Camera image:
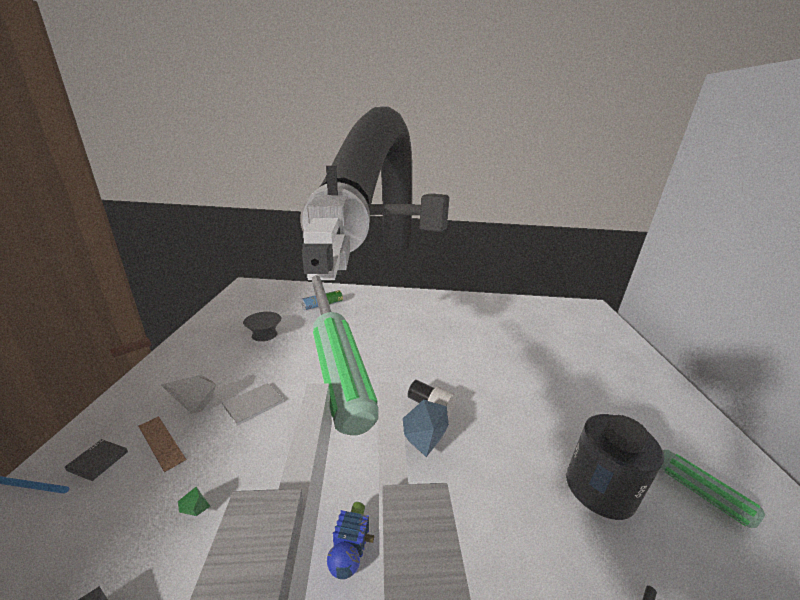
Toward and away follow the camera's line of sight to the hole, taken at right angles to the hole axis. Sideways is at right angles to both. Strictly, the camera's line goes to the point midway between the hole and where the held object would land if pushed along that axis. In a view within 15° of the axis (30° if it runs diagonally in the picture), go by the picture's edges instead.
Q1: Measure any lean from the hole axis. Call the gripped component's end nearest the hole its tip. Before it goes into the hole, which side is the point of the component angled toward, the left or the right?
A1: It's angled toward the left.

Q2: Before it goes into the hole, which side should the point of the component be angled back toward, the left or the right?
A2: It should be angled back toward the right.

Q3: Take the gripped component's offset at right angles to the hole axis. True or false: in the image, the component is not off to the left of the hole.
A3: True

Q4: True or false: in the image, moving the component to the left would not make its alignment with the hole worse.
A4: True

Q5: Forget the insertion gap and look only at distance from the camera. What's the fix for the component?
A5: Move it toward the camera.

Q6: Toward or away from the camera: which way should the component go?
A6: Toward the camera

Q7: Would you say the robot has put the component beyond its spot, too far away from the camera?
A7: Yes
